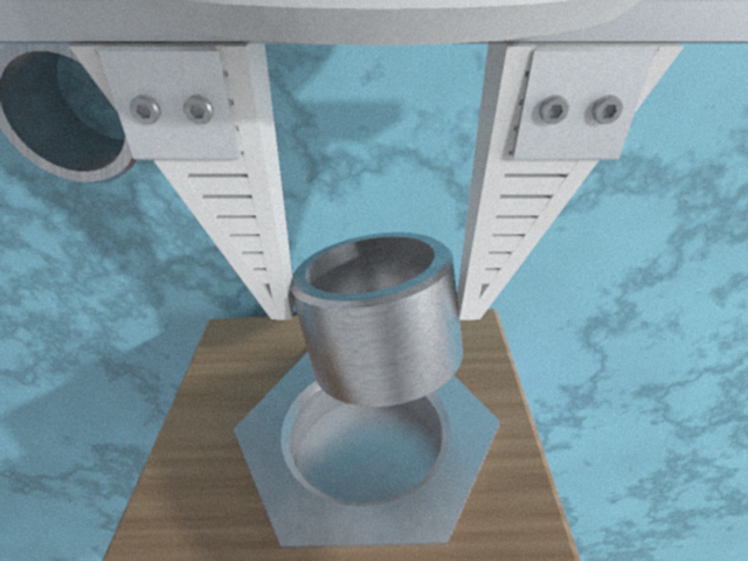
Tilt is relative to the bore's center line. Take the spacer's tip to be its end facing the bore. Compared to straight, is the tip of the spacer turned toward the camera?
Yes

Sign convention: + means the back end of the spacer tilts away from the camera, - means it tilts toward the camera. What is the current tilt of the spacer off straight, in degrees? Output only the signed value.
+9

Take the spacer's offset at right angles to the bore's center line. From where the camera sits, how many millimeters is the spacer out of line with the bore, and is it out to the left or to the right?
6.7 mm, to the right

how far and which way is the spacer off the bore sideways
6.7 mm right

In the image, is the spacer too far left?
No

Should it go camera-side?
Yes.

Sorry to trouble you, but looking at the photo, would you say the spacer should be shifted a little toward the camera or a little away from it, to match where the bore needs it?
toward

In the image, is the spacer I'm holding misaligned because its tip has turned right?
Yes

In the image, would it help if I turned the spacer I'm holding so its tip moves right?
No
